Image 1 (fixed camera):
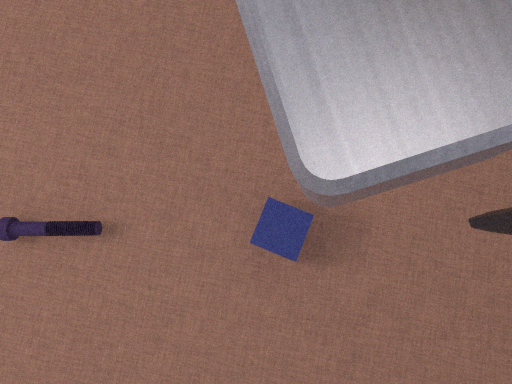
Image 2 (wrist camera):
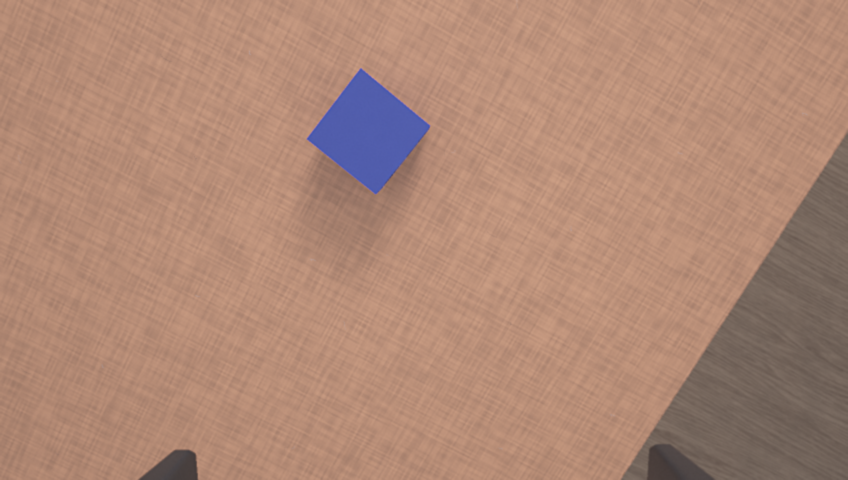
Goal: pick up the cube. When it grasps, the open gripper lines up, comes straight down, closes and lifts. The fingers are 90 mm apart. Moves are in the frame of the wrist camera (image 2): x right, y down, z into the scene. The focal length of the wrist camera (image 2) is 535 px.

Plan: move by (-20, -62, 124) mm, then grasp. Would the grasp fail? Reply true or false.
true
